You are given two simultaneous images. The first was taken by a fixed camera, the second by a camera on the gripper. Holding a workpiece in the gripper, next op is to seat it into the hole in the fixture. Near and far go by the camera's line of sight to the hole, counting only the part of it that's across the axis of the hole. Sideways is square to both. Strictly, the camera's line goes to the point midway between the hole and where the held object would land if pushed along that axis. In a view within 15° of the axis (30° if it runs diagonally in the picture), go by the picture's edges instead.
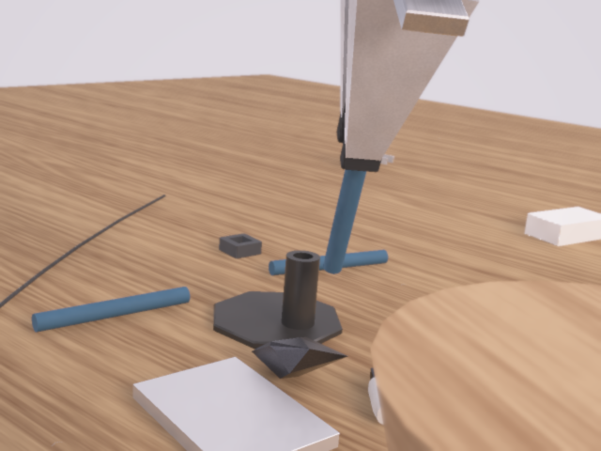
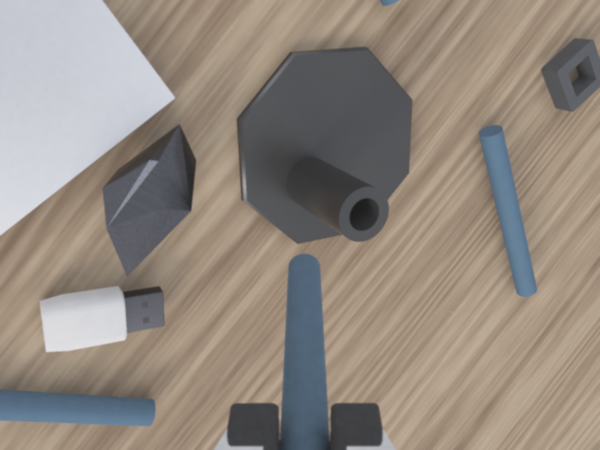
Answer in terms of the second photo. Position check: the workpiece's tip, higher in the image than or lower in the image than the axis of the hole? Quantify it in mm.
lower, 22 mm
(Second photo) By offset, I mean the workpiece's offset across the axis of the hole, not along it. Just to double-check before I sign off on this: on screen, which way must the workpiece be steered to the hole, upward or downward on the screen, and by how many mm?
Upward, 22 mm
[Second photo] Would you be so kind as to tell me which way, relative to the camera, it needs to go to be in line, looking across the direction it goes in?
Away from the camera
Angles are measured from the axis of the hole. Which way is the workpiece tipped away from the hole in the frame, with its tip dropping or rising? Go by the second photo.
rising
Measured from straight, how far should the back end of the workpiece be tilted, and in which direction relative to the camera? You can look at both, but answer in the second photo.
19.0°, away from the camera
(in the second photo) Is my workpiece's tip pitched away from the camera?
Yes.
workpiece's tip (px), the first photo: (332, 267)
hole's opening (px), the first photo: (303, 255)
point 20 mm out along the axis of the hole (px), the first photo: (306, 215)
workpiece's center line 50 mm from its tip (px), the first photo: (352, 182)
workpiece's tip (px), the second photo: (304, 268)
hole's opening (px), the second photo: (364, 214)
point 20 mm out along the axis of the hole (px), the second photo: (405, 239)
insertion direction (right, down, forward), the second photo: [-0.43, -0.32, 0.84]
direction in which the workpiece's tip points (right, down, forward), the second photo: [0.00, -0.39, 0.92]
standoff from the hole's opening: 2 mm
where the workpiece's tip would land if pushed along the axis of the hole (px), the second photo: (300, 265)
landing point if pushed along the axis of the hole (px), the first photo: (332, 271)
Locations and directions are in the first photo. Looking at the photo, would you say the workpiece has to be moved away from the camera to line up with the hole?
Yes
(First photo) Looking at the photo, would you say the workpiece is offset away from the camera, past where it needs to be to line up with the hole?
No
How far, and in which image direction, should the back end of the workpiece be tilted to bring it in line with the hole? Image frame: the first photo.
5.4° to the left
